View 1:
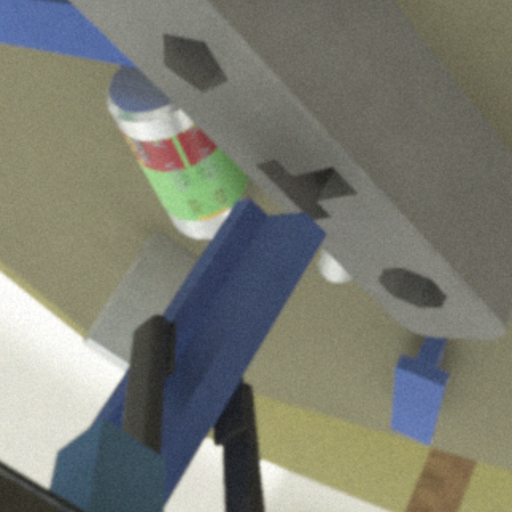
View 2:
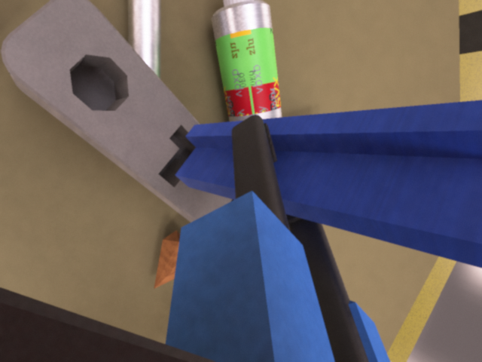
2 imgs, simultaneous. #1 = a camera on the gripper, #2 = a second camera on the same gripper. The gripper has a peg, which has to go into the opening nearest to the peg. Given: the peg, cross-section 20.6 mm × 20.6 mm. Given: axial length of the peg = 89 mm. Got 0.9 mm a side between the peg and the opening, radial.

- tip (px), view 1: (288, 224)
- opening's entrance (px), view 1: (313, 187)
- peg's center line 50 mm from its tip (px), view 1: (177, 404)
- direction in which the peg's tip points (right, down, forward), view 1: [0.53, -0.80, 0.29]
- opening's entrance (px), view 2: (182, 161)
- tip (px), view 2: (196, 161)
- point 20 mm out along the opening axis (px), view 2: (205, 167)
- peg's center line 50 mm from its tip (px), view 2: (295, 172)
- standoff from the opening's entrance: 11.3 mm
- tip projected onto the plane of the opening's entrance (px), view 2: (184, 158)
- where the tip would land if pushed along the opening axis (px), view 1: (309, 188)

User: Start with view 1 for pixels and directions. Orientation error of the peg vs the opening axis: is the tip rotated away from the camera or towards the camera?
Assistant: towards

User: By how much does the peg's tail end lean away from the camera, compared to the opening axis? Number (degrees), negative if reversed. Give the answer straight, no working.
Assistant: 4

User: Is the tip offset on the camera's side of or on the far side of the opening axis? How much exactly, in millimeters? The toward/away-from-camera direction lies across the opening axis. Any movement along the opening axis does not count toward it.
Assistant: far side, 1.5 mm

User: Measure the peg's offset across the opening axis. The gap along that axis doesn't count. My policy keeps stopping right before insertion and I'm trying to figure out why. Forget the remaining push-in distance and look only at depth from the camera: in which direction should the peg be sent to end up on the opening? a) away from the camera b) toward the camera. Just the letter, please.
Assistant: b

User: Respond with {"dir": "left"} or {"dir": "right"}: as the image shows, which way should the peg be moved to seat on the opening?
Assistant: {"dir": "right"}

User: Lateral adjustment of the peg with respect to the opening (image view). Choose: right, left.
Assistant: Right

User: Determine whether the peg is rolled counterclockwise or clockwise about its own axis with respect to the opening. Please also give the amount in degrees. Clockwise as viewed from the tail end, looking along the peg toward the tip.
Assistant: 0°
